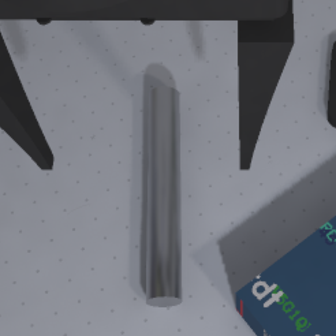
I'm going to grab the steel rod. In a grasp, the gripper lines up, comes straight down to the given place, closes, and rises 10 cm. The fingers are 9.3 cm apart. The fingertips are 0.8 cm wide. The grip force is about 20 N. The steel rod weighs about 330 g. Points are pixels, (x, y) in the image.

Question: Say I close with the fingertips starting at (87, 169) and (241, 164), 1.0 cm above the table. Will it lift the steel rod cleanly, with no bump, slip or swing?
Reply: Yes.
